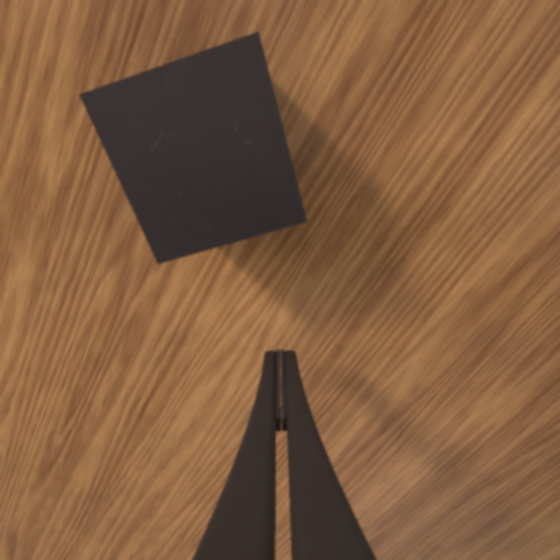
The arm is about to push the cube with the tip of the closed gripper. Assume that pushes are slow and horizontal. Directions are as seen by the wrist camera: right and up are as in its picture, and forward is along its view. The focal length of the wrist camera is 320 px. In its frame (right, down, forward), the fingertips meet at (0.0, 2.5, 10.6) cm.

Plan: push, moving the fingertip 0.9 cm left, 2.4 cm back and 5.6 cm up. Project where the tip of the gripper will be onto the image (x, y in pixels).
(244, 159)

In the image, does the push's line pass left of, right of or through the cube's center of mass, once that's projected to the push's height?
Right of it

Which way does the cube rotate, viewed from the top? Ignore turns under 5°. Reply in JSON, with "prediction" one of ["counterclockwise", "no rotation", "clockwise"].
{"prediction": "counterclockwise"}

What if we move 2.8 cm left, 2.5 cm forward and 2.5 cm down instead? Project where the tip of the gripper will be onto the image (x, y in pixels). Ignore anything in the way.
(211, 403)

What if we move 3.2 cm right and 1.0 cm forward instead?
(367, 349)

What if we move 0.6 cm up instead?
(280, 336)
